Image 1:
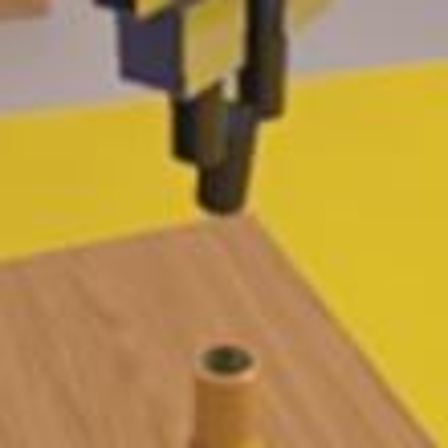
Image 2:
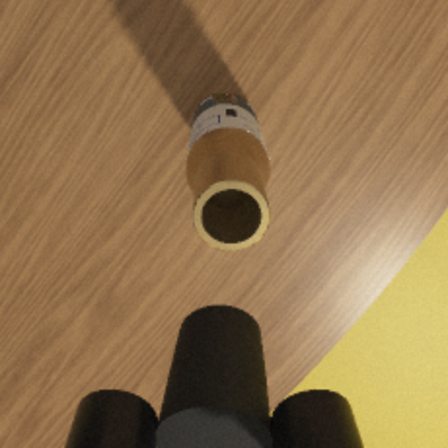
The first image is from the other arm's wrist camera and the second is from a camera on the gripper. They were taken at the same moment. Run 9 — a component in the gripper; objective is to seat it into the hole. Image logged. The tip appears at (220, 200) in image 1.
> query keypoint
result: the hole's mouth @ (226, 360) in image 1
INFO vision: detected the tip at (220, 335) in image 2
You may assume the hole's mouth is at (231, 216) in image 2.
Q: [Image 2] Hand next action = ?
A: Tilt the component's tail end 3° right and 7° towards the camera, pivoting on its tip. Shift the component 3.5 mm right. Then push it straight in.

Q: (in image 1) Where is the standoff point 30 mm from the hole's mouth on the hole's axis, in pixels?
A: (227, 280)

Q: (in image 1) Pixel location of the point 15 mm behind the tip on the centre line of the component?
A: (225, 153)

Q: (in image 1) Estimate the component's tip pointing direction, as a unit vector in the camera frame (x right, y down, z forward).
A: [-0.03, 0.66, 0.75]

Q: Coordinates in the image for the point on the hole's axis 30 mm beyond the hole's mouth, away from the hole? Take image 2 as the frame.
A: (235, 267)

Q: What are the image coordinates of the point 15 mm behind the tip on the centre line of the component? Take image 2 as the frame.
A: (216, 392)

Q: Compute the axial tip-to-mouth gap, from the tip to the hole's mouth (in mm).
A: 57.7

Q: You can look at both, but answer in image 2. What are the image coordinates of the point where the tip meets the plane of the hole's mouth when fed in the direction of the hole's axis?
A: (218, 216)

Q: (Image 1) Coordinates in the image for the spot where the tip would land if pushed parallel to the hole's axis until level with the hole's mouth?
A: (219, 366)

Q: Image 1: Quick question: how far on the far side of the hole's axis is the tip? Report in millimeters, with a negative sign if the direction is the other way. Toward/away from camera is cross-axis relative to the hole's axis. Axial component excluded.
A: -2.9

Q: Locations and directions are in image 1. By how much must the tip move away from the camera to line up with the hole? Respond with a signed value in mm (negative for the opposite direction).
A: 2.9
